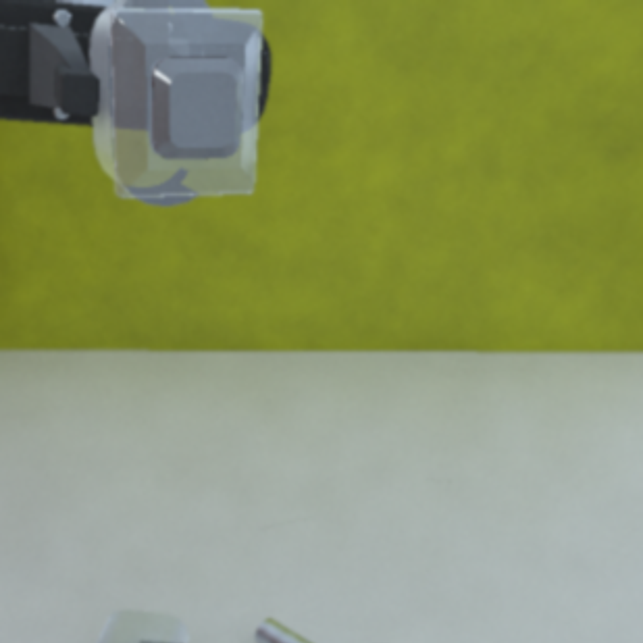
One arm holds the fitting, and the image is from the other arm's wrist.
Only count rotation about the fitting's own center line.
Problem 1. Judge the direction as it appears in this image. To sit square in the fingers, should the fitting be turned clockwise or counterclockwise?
clockwise

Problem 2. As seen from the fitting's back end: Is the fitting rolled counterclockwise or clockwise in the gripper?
clockwise

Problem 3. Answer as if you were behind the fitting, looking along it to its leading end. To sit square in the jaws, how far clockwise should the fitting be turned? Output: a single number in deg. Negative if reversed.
-5

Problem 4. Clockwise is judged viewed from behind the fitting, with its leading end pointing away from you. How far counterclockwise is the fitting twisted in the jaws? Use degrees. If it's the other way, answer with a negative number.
-5
